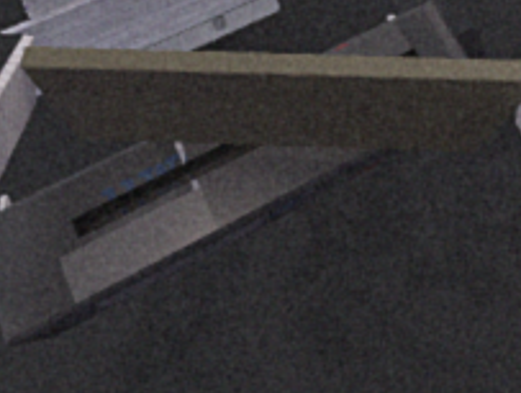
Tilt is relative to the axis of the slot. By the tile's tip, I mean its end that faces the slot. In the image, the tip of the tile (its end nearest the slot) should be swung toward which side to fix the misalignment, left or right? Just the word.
left

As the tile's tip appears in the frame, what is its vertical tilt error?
Tip tilted down

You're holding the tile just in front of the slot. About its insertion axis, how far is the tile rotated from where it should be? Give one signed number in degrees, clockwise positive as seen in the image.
+28°

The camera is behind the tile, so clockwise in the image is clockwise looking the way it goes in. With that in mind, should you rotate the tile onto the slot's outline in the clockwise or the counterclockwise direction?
Rotate it in the counterclockwise direction.

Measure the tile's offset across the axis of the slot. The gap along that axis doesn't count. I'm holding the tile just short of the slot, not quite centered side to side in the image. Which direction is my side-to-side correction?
Leftward.

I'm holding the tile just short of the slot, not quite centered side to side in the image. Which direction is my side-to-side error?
Rightward.

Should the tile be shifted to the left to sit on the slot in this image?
Yes

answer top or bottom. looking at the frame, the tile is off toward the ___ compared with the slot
bottom

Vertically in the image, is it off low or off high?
Low
